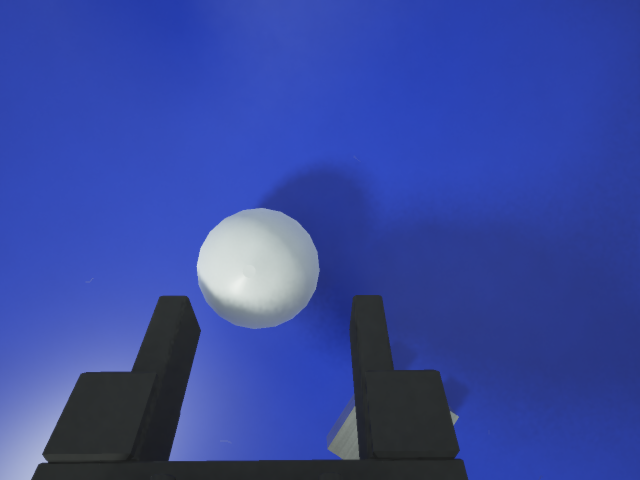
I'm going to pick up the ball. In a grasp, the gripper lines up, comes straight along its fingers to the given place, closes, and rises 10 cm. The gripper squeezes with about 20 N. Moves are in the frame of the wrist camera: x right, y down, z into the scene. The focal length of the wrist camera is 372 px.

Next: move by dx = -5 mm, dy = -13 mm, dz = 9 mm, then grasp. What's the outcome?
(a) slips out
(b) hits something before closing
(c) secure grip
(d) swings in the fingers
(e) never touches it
c

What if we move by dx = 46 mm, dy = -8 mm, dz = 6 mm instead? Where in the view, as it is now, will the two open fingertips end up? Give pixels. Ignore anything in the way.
(331, 286) and (478, 285)

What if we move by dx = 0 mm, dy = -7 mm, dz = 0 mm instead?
(195, 293) and (350, 293)
